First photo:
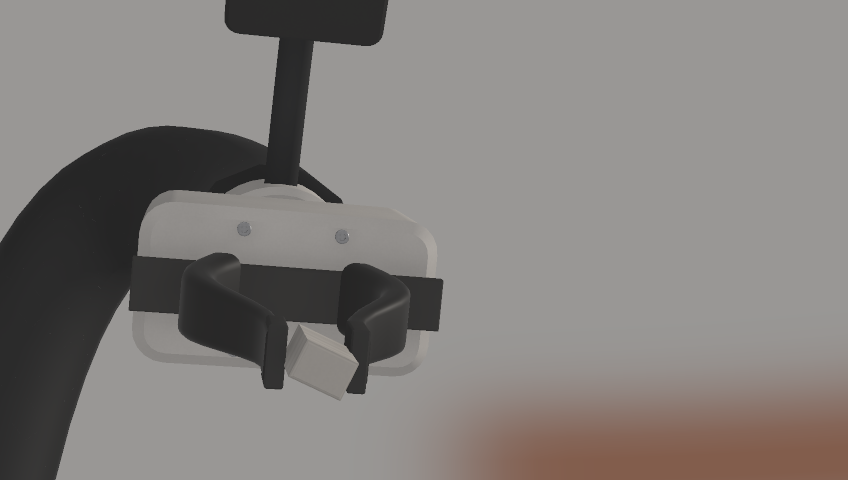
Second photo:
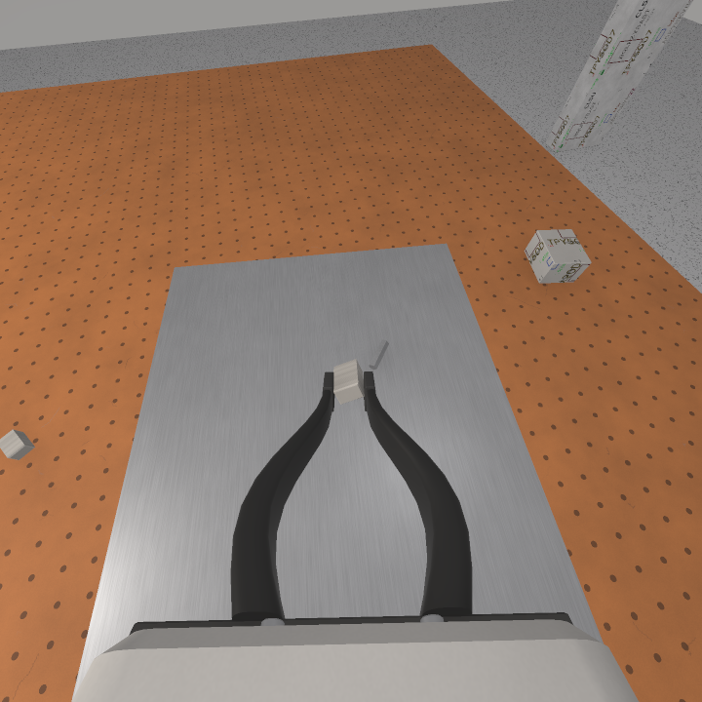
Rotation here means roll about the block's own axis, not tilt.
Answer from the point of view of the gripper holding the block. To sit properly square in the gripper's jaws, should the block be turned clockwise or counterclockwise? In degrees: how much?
22° clockwise
